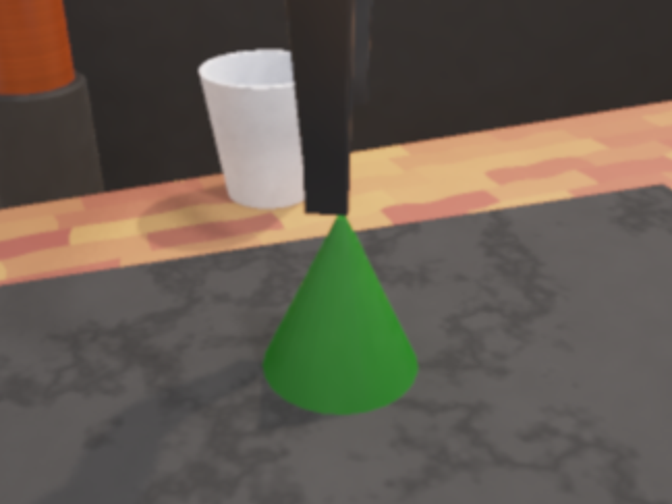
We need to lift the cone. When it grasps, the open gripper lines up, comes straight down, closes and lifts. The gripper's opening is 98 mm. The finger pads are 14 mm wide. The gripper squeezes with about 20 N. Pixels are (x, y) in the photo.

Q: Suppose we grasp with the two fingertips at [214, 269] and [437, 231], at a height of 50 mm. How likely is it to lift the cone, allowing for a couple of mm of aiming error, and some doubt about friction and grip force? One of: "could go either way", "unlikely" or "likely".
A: could go either way
